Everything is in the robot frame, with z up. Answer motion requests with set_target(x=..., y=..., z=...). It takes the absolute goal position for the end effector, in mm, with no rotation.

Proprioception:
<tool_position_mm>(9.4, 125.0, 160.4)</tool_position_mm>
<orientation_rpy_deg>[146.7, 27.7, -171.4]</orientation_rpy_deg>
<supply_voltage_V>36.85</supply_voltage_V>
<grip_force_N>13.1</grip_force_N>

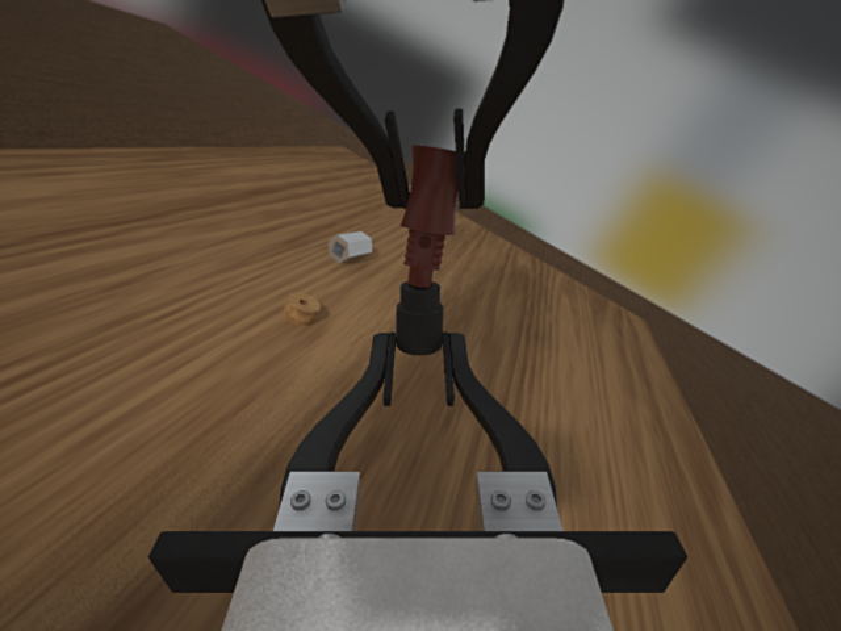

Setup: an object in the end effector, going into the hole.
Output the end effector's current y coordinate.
125.0 mm
